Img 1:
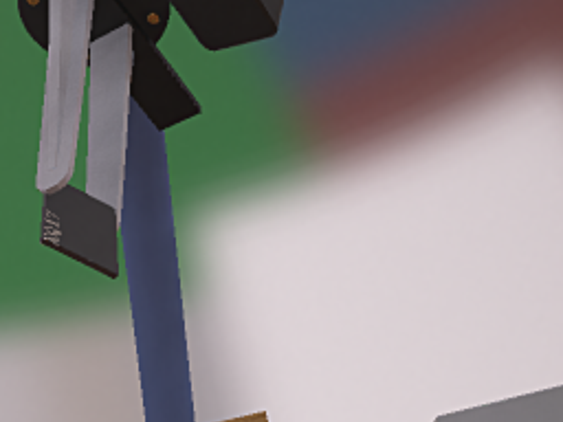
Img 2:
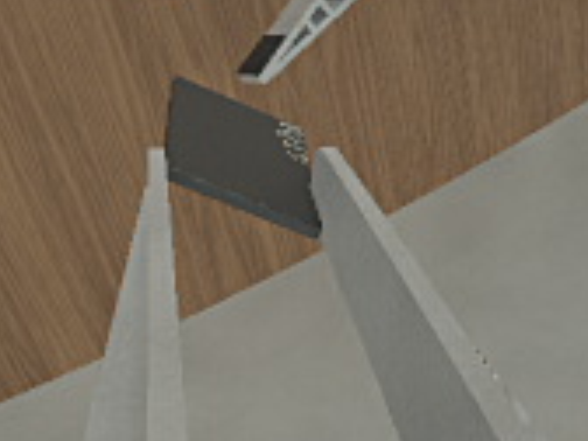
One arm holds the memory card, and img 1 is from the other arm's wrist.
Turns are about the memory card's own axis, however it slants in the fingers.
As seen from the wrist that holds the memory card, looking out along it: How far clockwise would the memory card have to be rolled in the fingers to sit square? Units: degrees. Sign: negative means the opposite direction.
-23
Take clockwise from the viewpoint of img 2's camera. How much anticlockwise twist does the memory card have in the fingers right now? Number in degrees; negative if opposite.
-23
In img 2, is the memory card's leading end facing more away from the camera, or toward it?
away
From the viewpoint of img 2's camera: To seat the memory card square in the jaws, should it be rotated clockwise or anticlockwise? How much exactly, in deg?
anticlockwise, 23°
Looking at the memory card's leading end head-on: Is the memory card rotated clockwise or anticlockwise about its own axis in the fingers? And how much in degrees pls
anticlockwise, 23°
